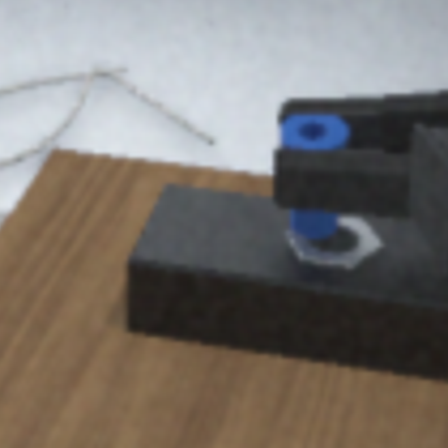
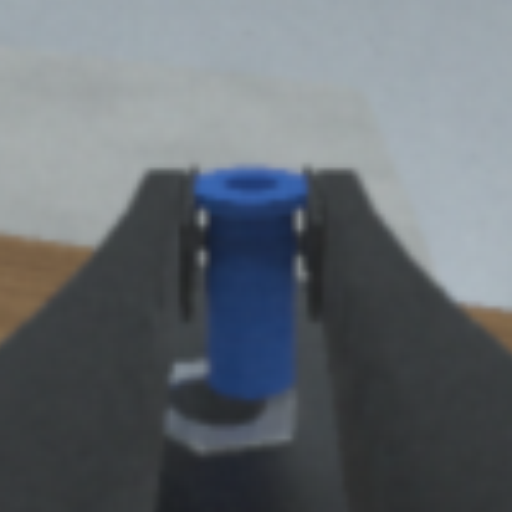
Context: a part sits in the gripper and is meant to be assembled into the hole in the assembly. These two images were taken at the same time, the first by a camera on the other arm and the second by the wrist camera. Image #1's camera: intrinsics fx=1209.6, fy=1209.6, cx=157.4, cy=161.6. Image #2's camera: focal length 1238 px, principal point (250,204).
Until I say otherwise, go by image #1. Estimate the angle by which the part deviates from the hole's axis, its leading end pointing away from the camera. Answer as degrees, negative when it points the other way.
+6.9

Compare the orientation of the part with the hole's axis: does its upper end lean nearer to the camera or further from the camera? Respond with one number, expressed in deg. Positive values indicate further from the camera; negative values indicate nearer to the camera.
-6.9

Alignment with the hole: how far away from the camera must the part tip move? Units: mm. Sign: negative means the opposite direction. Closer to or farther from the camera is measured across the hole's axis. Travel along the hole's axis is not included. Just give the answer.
-4.2

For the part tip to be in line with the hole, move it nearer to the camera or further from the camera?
nearer

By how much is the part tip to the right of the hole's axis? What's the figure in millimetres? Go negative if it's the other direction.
-4.6

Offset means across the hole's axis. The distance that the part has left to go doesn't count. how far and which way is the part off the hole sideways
4.6 mm left
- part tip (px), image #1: (314,223)
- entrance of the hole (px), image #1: (333,237)
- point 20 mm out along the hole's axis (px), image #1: (340,161)
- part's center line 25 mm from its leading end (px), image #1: (313,134)
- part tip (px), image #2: (250,378)
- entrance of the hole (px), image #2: (216,400)
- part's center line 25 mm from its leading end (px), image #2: (250,189)
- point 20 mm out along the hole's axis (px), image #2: (234,251)
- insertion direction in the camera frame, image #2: [-0.12, 0.93, 0.36]
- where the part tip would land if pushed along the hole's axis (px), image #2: (250,385)
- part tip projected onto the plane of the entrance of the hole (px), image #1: (314,226)

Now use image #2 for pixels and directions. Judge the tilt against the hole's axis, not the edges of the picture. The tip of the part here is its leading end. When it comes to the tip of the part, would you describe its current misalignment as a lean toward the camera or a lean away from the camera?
Toward

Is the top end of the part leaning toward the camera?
No
